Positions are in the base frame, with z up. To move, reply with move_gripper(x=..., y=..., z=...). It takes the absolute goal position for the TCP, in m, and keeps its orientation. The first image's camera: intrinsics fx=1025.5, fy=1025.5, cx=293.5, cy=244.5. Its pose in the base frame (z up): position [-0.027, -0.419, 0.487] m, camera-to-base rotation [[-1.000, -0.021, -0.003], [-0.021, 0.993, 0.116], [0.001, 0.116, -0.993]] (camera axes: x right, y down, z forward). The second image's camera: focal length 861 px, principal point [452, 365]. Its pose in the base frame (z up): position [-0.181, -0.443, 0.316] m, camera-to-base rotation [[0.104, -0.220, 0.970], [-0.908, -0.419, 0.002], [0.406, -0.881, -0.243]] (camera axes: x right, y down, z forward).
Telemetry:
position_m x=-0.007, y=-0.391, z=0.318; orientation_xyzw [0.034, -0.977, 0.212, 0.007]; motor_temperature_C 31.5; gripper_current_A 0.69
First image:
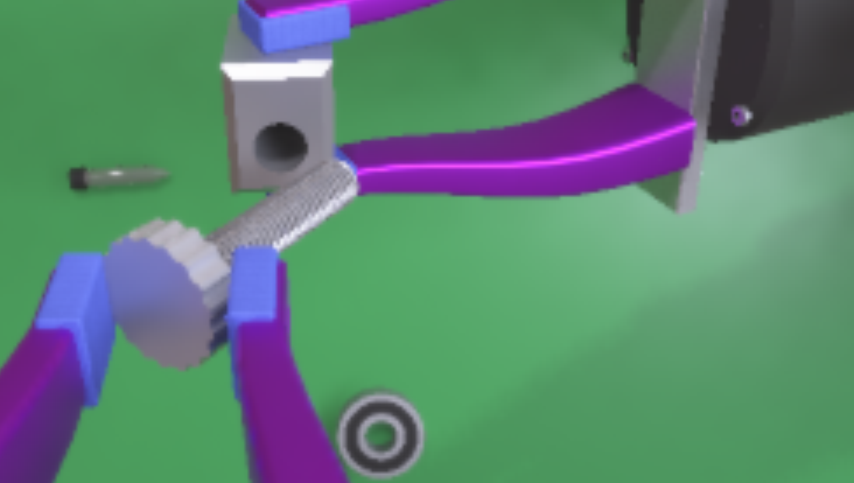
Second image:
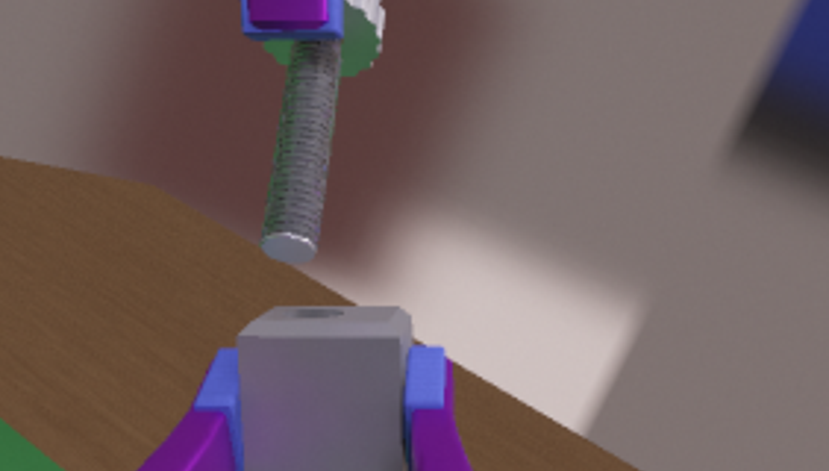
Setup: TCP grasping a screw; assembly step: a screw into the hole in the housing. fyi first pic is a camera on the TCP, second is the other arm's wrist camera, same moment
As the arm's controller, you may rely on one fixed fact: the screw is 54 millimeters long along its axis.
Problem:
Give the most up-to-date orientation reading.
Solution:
[0.034, -0.977, 0.212, 0.007]

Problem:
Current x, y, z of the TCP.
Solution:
x=-0.007, y=-0.391, z=0.318

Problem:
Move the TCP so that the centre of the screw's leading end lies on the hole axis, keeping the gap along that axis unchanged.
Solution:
move_gripper(x=0.005, y=-0.392, z=0.318)
